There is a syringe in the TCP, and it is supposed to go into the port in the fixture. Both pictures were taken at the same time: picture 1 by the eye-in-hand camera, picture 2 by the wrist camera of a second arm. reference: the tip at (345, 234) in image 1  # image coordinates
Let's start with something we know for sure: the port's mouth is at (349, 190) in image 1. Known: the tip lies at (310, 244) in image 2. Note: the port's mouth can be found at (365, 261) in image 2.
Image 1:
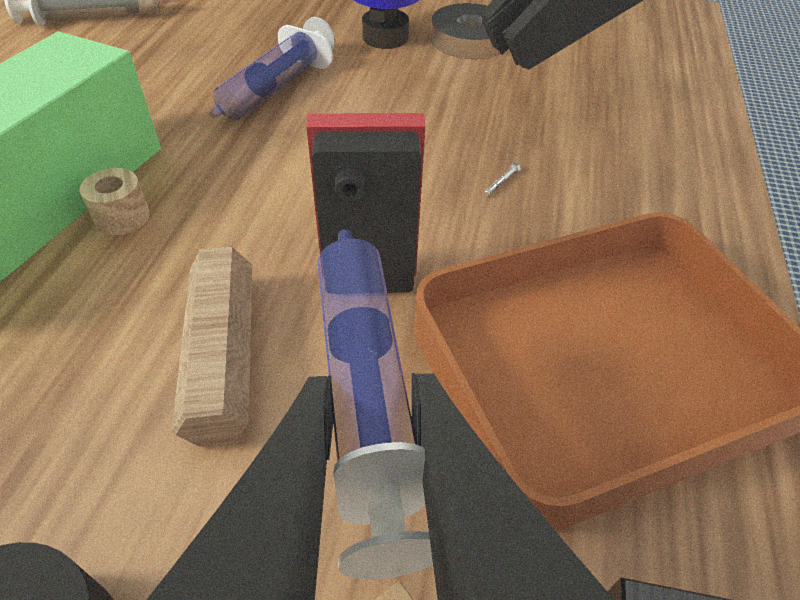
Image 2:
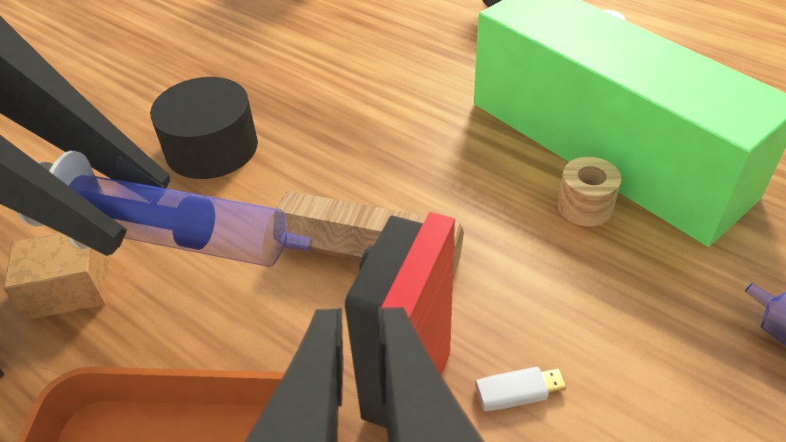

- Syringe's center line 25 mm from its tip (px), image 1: (353, 294)
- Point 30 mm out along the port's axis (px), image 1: (349, 255)
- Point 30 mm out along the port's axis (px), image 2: (277, 236)
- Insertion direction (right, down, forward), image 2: [0.93, 0.25, -0.28]
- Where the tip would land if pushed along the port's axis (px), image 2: (367, 261)
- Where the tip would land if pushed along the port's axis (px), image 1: (345, 193)

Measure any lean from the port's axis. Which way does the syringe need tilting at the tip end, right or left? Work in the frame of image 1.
Right

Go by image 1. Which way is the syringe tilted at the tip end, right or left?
Left

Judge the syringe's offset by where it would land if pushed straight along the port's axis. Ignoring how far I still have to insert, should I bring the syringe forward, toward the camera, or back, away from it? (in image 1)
I should bring it forward.

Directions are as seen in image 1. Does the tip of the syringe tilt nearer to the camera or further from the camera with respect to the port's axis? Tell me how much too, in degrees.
1° further
